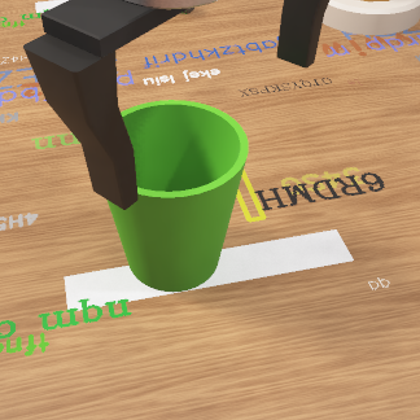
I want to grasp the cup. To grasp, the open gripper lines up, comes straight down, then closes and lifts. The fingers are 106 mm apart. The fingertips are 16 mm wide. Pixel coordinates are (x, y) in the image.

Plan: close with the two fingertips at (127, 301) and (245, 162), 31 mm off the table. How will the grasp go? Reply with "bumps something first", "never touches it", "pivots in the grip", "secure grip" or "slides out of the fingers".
secure grip
